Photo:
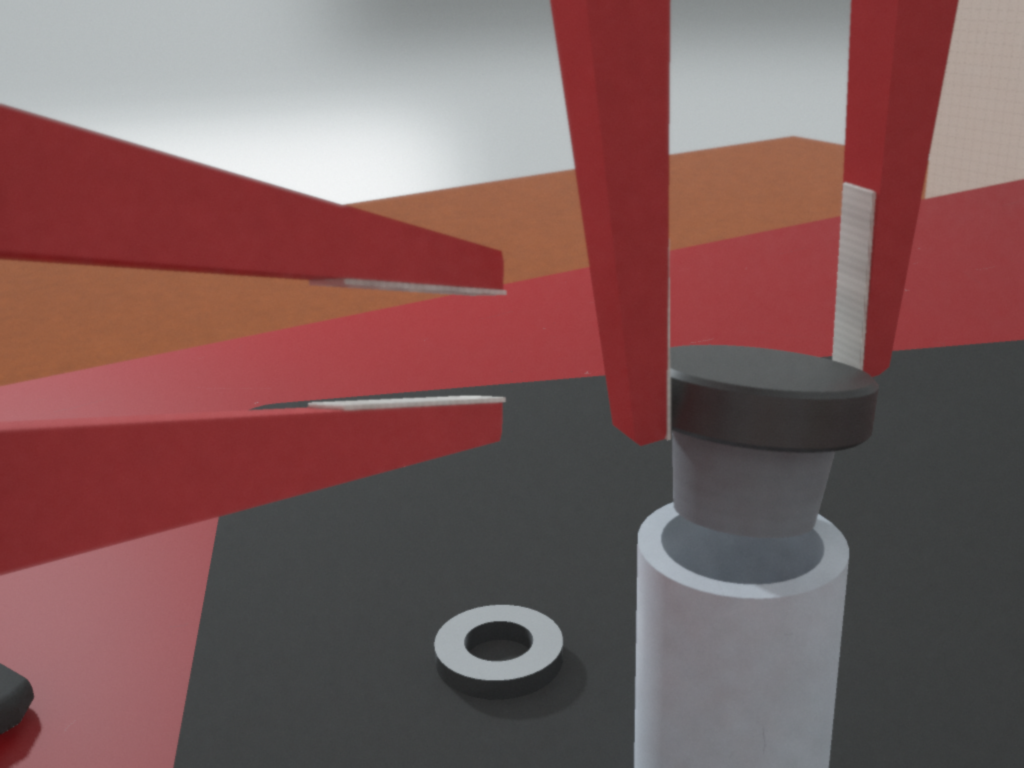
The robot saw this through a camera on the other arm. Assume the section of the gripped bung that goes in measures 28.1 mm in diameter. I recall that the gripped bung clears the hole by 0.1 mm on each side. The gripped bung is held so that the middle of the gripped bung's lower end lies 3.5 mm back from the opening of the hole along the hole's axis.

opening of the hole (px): [741, 541]
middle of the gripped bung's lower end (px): [743, 513]
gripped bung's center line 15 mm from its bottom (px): [753, 432]
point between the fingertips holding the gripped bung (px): [755, 402]
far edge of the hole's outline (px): [743, 504]
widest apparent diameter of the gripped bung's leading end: 143 px
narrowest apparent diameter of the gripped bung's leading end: 43 px
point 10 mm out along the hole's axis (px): [744, 490]
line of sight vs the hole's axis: 60.4°
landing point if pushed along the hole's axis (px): [742, 530]
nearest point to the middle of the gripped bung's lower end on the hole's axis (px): [742, 524]
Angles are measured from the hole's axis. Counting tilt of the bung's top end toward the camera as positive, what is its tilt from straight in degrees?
-10.2°
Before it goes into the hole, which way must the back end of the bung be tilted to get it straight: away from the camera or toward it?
The back end must be tilted 10.2° toward the camera.
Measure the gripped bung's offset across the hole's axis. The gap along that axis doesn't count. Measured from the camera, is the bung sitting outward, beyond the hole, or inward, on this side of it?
Outward
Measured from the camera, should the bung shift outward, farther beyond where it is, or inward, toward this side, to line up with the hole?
Inward
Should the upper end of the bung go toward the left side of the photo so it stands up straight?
Yes
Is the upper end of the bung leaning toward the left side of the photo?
No
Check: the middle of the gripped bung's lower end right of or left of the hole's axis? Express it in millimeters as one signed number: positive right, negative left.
0.0
